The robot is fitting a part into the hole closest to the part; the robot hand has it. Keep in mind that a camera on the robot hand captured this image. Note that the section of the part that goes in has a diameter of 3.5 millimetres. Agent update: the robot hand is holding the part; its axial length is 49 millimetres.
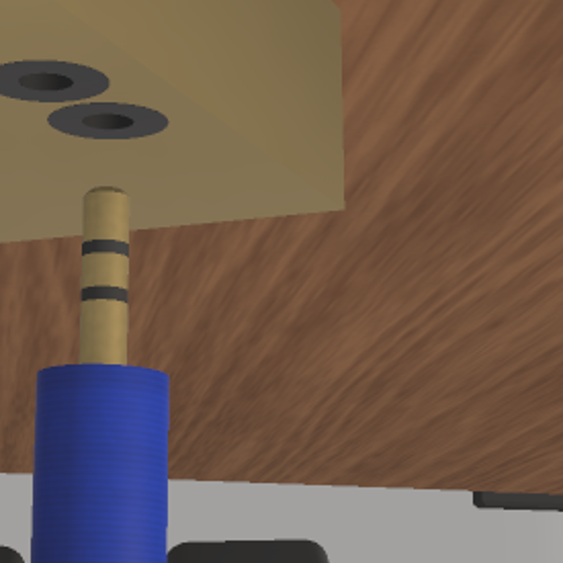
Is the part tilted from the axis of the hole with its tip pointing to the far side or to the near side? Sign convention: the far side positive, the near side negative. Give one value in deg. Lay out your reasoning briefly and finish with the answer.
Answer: Tip at (106, 190)
20 mm back along its center line: (100, 458)
If it were straight, that would be at (100, 458)
The difference has a component of 0.0 px to the far side
At about 1.82 px/mm, that's 0.0 / 1.82 = 0.0 mm
Its back end leans asin(0.0 / 20) = 0° that way
=> 0
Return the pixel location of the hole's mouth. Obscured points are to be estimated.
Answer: (107, 121)
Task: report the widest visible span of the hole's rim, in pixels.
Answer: 52 px
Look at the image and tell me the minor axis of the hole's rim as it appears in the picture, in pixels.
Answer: 16 px
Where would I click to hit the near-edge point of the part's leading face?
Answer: (106, 186)
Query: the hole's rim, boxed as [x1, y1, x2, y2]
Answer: [81, 113, 134, 129]
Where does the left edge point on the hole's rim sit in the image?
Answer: (81, 120)
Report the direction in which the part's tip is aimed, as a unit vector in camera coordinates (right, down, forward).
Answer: [0.03, -0.95, 0.32]
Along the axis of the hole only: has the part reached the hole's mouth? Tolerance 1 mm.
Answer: No
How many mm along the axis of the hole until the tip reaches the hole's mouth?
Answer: 5.4 mm
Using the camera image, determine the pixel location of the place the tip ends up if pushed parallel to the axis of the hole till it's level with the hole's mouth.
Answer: (108, 122)
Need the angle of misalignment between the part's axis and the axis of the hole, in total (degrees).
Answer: 0°
